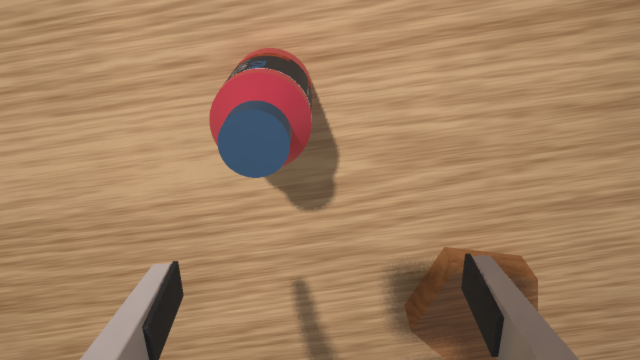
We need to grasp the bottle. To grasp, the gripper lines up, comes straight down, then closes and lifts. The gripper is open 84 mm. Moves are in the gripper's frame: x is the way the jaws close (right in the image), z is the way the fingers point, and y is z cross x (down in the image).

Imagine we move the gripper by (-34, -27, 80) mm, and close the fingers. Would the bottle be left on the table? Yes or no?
No
